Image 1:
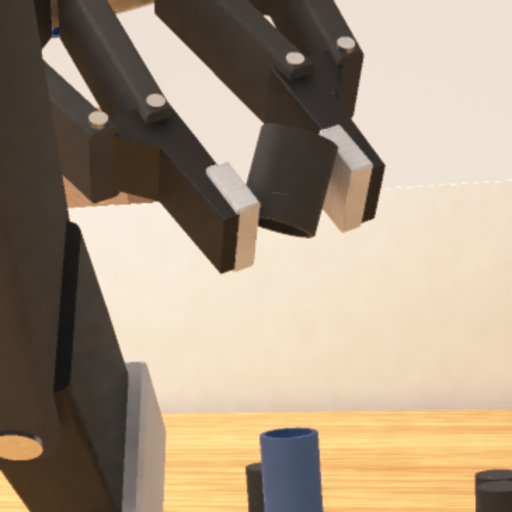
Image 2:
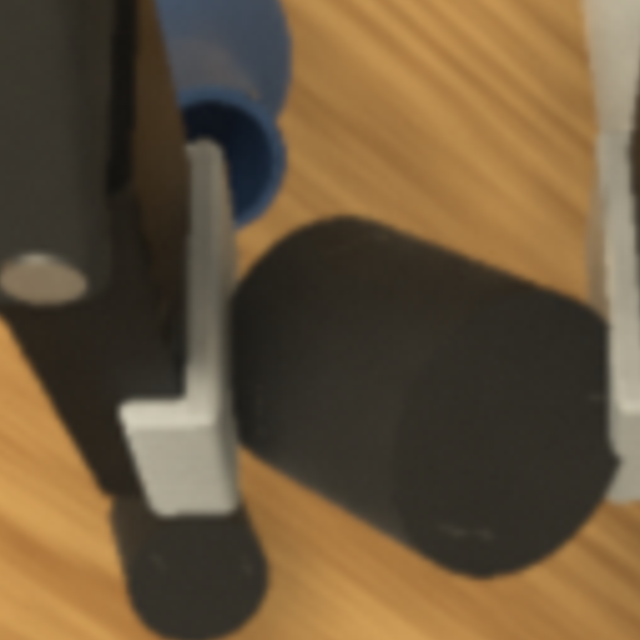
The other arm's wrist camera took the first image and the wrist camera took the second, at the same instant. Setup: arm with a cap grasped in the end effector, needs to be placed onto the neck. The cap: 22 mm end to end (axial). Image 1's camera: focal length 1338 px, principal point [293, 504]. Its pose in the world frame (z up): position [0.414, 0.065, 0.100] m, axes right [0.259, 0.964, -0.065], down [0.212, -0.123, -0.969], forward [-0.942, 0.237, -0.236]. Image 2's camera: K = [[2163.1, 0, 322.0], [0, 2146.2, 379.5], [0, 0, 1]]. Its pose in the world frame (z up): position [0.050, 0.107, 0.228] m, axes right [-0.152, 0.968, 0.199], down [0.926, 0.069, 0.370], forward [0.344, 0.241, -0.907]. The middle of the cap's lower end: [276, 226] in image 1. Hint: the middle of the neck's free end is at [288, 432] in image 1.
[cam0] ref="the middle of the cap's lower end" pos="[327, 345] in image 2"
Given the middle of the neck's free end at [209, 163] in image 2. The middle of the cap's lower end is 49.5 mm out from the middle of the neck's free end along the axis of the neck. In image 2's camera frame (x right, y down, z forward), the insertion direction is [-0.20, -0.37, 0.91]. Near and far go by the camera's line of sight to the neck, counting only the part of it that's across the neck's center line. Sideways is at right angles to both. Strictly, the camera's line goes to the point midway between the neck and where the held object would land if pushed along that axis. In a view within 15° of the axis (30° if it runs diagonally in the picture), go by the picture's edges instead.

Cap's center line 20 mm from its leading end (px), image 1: [298, 143]
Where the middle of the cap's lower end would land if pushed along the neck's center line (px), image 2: [217, 153]
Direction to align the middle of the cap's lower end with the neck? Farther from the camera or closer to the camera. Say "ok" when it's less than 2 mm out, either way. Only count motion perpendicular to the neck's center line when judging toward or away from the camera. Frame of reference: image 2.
ok
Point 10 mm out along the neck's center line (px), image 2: [226, 195]
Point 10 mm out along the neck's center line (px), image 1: [286, 392]
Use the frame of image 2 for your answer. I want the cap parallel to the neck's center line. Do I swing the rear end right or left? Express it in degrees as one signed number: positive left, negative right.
20.1
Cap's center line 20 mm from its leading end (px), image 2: [501, 430]
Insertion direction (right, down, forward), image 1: [0.07, 0.97, 0.24]
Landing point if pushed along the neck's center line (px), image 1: [290, 431]
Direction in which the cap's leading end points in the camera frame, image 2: [-0.54, -0.28, 0.79]
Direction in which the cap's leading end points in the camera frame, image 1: [-0.26, 0.97, 0.05]
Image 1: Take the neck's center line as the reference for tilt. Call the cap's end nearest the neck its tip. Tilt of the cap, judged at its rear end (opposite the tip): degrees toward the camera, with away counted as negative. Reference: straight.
-10.9°
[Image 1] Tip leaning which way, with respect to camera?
Toward the camera.
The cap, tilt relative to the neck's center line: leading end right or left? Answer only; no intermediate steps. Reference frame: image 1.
Left
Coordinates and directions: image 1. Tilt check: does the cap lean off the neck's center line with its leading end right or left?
Left
